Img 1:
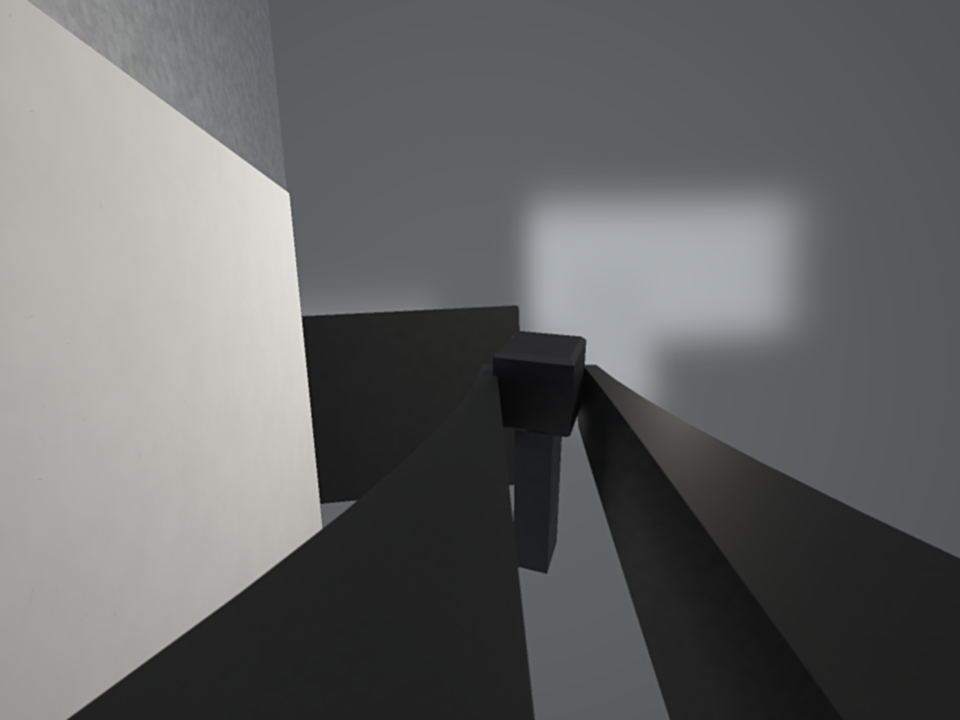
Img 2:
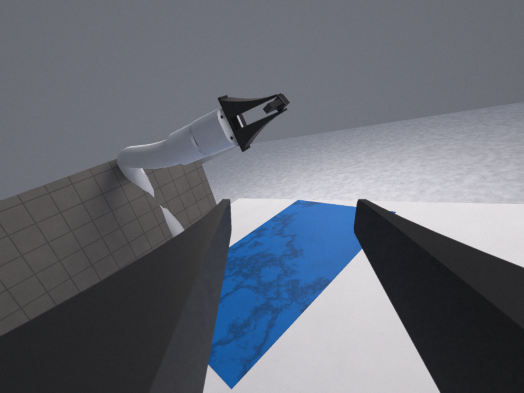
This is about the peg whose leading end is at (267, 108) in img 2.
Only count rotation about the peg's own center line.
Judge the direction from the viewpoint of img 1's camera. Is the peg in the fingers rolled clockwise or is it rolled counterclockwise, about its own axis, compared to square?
Clockwise
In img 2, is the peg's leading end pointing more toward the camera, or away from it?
Toward
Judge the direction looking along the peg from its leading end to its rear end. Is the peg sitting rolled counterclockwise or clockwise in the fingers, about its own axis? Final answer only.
Counterclockwise
